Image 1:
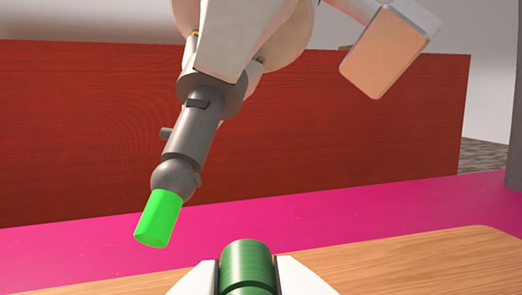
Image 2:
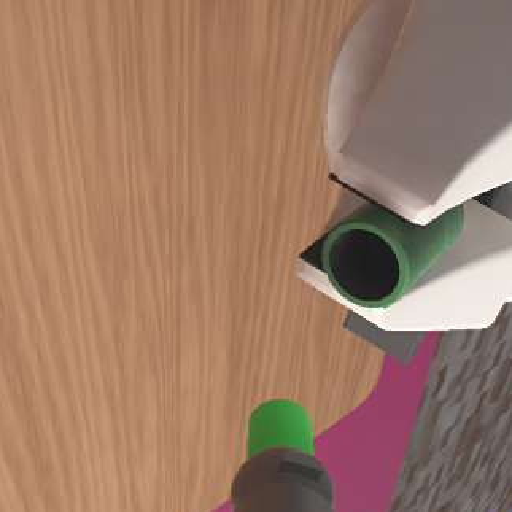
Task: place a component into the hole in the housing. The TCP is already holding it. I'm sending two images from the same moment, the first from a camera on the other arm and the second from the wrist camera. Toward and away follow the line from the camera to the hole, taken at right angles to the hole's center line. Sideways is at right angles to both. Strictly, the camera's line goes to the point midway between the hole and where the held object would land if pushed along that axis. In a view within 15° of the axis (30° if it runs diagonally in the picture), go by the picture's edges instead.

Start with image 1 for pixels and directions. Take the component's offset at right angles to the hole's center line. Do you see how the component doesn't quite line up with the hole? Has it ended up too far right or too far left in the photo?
It's ended up too far left.
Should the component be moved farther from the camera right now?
No
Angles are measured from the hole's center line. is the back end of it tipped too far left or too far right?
right
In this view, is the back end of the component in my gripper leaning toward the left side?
No
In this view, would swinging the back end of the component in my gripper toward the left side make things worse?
No
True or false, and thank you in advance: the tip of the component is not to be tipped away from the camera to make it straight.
True
